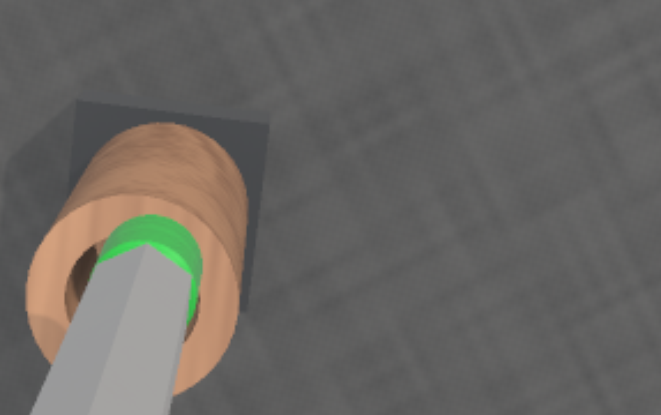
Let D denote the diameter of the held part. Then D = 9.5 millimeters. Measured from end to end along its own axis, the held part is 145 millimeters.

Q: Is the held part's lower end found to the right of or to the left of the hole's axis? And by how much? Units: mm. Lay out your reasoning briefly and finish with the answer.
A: Leading end at (152, 263), hole at (132, 300)
Gap along the axis ≈ 12.8 mm
Pushed straight in, it lands at (160, 237)
Its miss has a component of 29.2 px to the right
Scale that way ≈ 10.05 px/mm
Offset = 29.2 / 10.05 = 2.9 mm
Final answer: 2.9 mm right
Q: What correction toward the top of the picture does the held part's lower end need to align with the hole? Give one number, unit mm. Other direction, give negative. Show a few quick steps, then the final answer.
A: Leading end at (152, 263), hole at (132, 300)
Gap along the axis ≈ 12.8 mm
Pushed straight in, it lands at (160, 237)
Its miss has a component of 63.0 px toward the top of the picture
Scale that way ≈ 9.89 px/mm
Offset = 63.0 / 9.89 = 6.4 mm
Final answer: -6.4
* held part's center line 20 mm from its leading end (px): (137, 311)
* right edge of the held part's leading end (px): (192, 263)
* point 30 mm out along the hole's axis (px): (107, 376)
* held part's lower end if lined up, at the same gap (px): (122, 329)
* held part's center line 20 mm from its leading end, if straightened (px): (137, 311)
